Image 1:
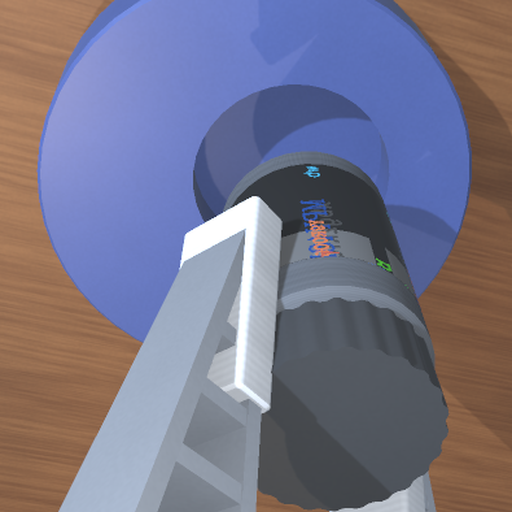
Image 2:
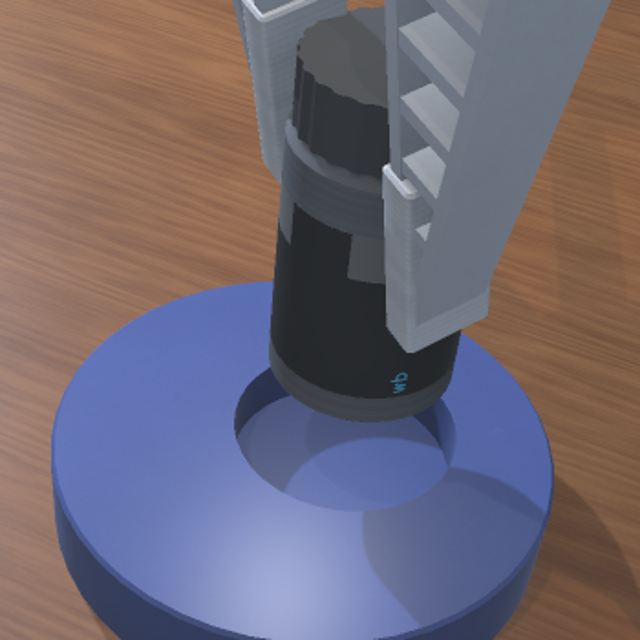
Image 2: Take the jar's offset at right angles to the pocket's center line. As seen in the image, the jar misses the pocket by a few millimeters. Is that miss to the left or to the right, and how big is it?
To the right, 1 mm

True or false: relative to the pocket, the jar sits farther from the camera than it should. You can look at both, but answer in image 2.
False
